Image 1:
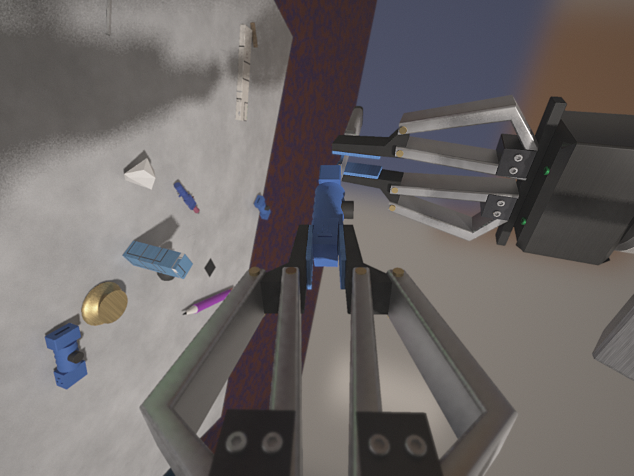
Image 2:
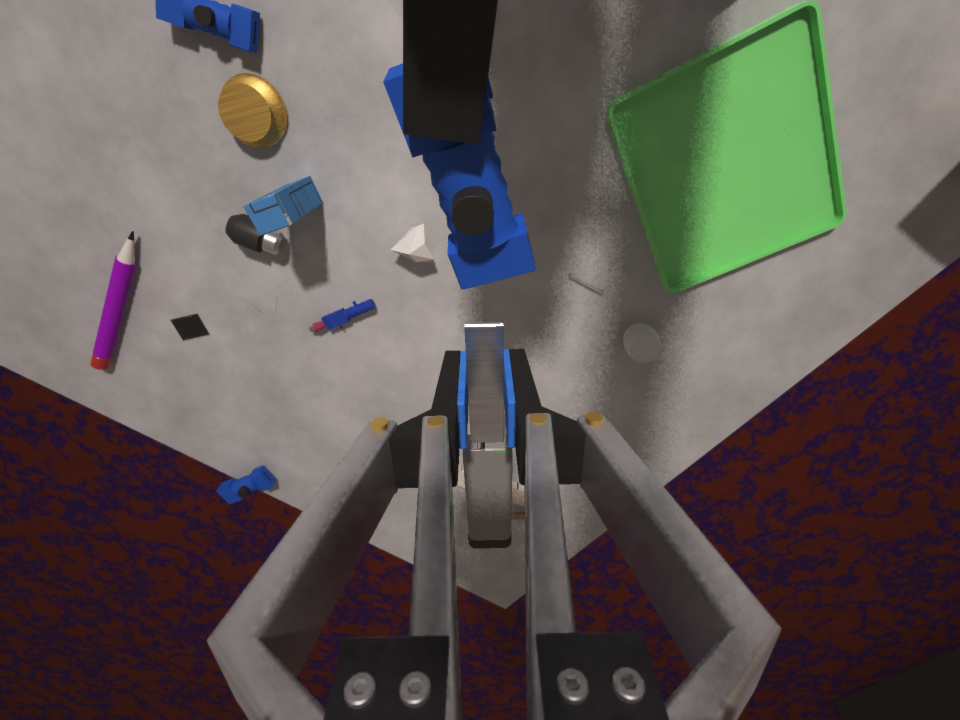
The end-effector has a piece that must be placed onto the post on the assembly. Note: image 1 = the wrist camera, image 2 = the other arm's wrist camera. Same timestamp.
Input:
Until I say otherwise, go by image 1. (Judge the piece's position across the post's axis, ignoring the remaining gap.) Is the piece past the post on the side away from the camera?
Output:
No
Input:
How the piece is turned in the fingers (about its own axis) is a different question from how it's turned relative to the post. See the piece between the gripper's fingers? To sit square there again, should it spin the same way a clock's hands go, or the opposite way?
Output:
It should spin the same way as a clock's hands, by 3°.
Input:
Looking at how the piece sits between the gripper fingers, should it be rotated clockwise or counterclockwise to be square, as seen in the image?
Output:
Clockwise
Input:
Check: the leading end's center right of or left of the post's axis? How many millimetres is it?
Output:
Left, 4.1 mm
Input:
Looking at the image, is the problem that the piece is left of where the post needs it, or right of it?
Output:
It's left of it.
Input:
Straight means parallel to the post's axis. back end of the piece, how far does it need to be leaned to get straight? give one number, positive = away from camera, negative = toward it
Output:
-13°
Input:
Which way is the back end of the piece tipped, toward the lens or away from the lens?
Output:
Away from the lens
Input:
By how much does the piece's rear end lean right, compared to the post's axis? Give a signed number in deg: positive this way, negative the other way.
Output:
10
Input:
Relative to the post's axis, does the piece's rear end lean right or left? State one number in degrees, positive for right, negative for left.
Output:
10
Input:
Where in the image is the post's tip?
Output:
[339, 173]
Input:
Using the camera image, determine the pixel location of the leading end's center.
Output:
[331, 179]
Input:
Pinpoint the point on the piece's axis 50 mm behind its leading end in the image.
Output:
[326, 243]
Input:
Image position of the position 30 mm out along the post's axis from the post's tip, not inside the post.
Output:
[332, 195]
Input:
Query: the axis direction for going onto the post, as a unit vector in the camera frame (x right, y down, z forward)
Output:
[0.20, -0.61, 0.76]
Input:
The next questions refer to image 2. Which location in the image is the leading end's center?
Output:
[497, 269]
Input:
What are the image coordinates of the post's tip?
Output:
[484, 323]
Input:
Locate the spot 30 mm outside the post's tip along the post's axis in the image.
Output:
[481, 233]
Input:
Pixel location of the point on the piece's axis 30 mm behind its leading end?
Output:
[467, 176]
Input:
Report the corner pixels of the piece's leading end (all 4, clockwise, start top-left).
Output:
[461, 268], [531, 249], [536, 271], [461, 290]
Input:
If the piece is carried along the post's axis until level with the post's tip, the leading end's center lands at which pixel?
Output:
[497, 318]
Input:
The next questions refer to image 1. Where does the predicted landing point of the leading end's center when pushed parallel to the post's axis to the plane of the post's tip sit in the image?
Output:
[335, 166]
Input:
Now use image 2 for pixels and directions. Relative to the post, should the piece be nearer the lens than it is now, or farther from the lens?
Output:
Nearer
